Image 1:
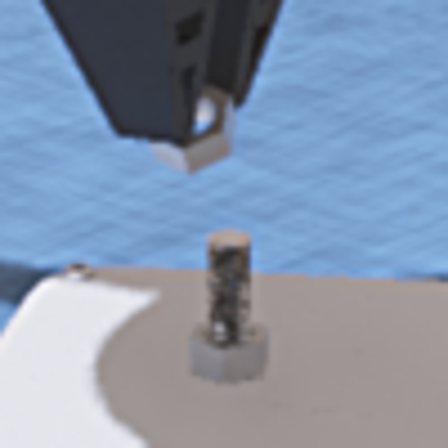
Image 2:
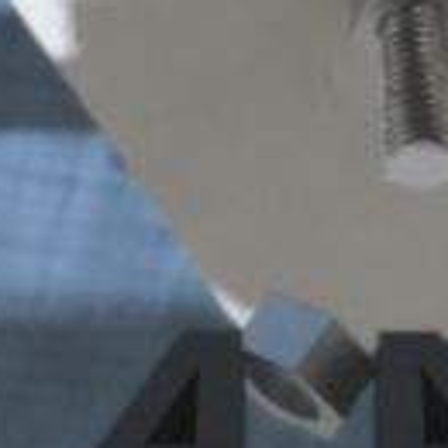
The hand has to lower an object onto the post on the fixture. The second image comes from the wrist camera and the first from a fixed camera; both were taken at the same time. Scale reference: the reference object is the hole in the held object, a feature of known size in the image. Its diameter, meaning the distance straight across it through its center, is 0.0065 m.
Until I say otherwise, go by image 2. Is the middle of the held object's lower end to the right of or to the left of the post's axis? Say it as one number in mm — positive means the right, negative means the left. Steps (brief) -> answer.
Leading end at [320, 338], post at [421, 168]
Gap along the axis ≈ 15.0 mm
Pushed straight on, it lands at [319, 166]
Its miss has a component of 101.7 px to the left
Scale that way ≈ 13.12 px/mm
Offset = 101.7 / 13.12 = 7.8 mm
Answer: -7.8

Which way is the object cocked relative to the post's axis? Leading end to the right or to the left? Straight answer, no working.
right

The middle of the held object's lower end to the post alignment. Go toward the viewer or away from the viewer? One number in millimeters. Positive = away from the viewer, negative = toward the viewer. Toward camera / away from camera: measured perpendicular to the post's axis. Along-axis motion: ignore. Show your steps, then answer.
Image 2: leading end at [320, 338], post at [421, 168]
Image 1: leading end at [196, 141], post at [228, 236]
Let g be the gap along the axis, d the offset away from image 2's camera, and s the offset to the right in image 2
s ≈ -7.8 mm
In image 2 it looks 12.0 mm out along the axis: 0.83 g + 0.56 d + 0.02 s = 12.0
In image 1 it looks -3.9 mm across the axis (right is positive): 0.9 d + 0.43 s = -3.9
Solving: g = 15.1 mm, d = -0.6 mm
Answer: +0.6

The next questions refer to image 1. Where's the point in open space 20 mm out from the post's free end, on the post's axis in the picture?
[227, 85]

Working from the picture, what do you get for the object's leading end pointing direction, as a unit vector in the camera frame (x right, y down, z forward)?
[0.27, 0.50, 0.82]

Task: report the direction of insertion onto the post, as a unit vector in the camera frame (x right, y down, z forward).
[0.05, 0.89, 0.46]

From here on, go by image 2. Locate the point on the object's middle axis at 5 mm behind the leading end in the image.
[282, 391]

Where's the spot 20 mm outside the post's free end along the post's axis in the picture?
[429, 400]

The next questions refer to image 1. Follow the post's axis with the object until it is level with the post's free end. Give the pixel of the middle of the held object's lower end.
[197, 256]

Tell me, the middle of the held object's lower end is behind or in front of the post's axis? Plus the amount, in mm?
in front, 6.7 mm
